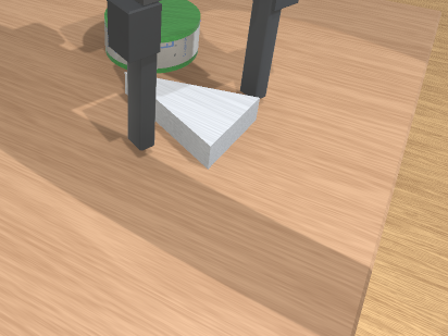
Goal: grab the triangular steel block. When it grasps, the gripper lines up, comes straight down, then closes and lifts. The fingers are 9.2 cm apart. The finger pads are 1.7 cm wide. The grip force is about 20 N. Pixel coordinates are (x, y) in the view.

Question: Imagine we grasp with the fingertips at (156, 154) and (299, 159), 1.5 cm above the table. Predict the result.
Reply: It slips out as the fingers close.
